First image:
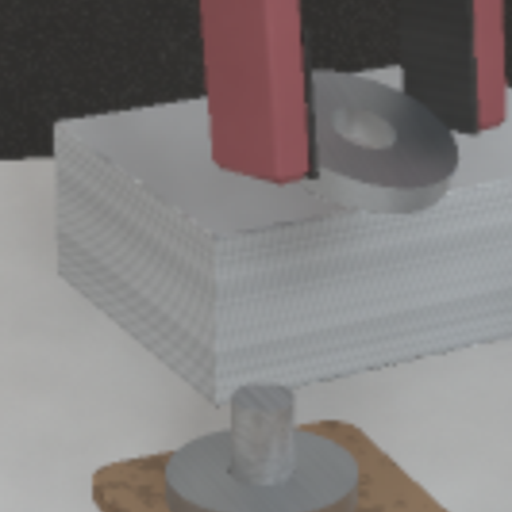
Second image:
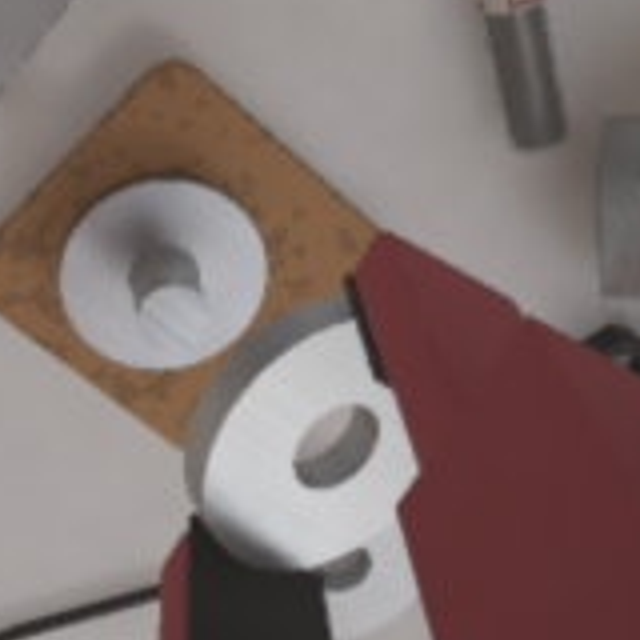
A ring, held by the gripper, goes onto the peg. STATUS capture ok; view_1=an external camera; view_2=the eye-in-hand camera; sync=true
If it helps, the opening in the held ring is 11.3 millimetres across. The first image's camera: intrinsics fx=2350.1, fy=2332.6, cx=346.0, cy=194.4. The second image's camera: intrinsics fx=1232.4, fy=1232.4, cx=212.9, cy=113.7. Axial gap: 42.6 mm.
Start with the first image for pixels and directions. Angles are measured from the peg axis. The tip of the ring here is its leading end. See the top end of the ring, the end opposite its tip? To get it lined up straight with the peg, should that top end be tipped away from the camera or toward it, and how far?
Away from the camera, 12 degrees.
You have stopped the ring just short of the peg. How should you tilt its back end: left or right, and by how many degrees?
Left, 16°
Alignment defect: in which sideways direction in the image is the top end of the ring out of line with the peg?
Right
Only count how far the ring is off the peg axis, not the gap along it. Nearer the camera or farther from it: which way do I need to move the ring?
Nearer the camera.
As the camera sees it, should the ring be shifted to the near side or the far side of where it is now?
the near side
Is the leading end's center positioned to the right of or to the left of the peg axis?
right
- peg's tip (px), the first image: [263, 397]
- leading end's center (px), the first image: [353, 154]
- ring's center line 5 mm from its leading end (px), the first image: [362, 130]
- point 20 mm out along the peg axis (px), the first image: [264, 288]
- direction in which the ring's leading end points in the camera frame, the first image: [-0.30, 0.79, 0.53]
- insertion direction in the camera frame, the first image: [-0.02, 0.93, 0.36]
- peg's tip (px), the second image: [173, 319]
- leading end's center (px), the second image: [311, 419]
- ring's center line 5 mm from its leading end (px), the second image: [334, 445]
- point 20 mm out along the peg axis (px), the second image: [188, 390]
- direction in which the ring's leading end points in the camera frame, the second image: [-0.45, -0.37, 0.81]
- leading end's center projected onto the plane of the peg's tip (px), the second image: [252, 260]
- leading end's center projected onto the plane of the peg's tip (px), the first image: [346, 387]
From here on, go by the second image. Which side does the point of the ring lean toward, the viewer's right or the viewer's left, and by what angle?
The viewer's left, 17°
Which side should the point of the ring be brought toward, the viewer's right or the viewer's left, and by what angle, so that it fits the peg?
The viewer's right, 17°
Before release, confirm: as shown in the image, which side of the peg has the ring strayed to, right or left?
Right
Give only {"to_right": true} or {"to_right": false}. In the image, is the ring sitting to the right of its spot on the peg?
{"to_right": true}
